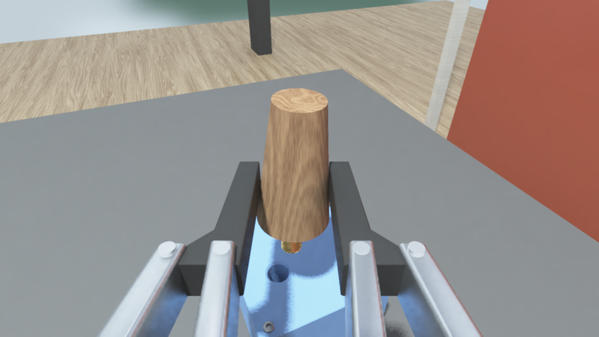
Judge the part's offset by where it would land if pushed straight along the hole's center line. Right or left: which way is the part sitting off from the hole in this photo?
right
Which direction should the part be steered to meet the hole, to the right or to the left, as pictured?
It should be steered to the left.
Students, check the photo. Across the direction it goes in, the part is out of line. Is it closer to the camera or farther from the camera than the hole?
Closer
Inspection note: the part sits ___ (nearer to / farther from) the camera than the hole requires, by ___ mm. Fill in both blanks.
Nearer to, 3.8 mm
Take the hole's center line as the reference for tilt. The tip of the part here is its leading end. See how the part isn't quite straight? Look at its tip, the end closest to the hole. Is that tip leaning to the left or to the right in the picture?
Left
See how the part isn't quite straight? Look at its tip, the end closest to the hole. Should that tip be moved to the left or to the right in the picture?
Right
